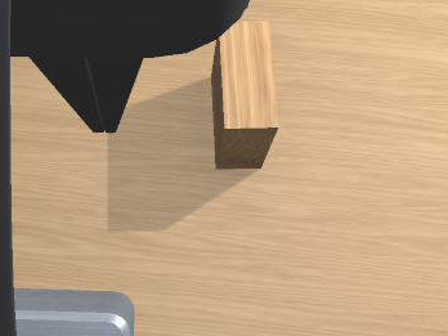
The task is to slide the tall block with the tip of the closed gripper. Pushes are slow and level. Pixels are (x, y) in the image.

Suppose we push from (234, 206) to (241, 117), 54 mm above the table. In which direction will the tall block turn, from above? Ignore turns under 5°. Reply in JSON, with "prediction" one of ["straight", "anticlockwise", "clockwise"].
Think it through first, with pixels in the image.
In the image, it goes mostly up.
The center of mass is at (241, 99). Projected to the push's height, it's at (242, 92).
The push's line passes through the center of mass.
Pushing up, through the center of mass, slides it with almost no turn.
Answer: {"prediction": "straight"}
